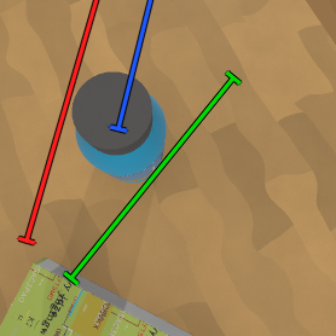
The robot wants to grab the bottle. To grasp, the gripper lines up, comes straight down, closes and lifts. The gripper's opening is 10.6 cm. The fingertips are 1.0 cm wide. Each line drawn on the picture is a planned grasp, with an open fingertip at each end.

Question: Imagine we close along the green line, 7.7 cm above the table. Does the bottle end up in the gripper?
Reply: No.
